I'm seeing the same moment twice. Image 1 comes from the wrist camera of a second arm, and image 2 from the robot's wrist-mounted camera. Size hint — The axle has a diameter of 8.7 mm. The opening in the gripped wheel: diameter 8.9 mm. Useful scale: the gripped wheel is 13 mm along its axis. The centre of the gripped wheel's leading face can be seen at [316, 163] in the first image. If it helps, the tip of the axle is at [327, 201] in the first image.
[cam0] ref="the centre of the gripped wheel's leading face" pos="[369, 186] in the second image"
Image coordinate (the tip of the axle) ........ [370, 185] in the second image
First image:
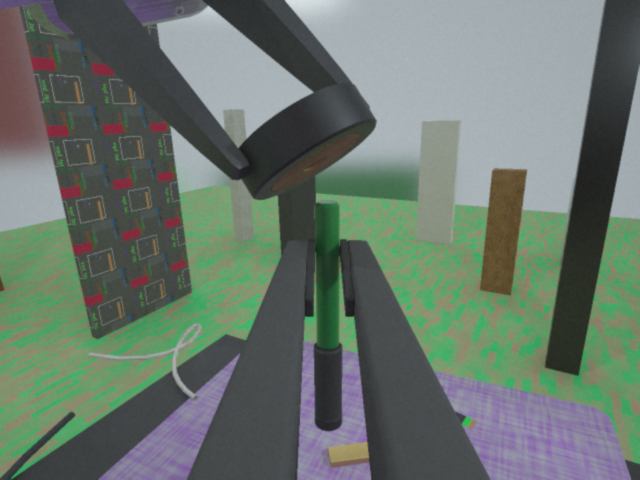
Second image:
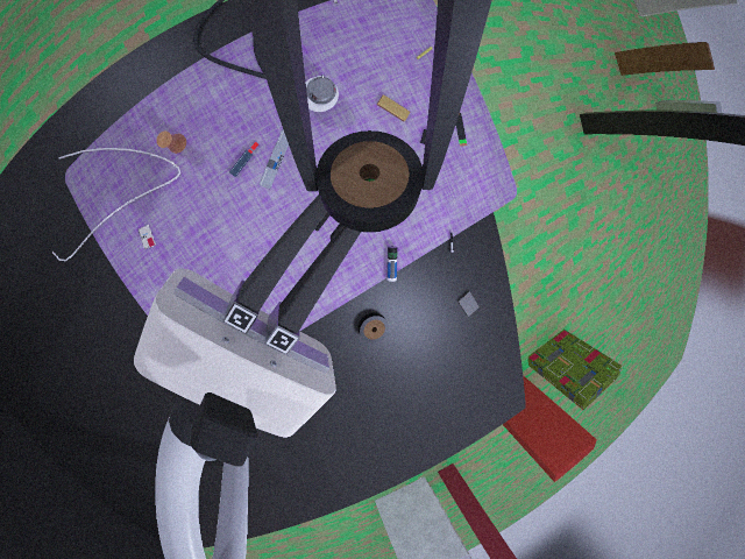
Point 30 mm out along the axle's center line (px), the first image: [326, 108]
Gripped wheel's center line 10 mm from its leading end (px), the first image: [300, 137]
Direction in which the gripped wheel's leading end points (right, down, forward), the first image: [0.52, 0.86, 0.00]
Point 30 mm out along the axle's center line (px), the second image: [391, 188]
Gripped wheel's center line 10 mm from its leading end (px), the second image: [369, 175]
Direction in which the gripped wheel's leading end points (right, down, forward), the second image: [0.00, 0.19, 0.98]
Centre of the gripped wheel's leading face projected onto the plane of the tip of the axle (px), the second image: [362, 185]
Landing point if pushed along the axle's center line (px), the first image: [316, 203]

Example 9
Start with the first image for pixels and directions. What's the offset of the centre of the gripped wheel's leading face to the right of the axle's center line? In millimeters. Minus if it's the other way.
-3.6

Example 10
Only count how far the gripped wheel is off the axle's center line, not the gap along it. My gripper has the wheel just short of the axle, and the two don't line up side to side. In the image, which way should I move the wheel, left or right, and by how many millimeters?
Right, 3.6 mm

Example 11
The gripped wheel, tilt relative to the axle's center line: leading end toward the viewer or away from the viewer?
Toward

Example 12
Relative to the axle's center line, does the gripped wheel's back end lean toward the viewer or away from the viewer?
Away

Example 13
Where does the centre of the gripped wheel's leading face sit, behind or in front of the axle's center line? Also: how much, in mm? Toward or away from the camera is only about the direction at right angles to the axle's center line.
In front, 2.6 mm

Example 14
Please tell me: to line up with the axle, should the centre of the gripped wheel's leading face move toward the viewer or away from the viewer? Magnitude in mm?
Away, 2.6 mm

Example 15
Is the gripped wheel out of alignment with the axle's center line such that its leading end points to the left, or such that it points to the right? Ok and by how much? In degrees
Right, 31 degrees

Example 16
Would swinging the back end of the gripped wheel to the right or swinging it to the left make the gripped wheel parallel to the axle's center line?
Right
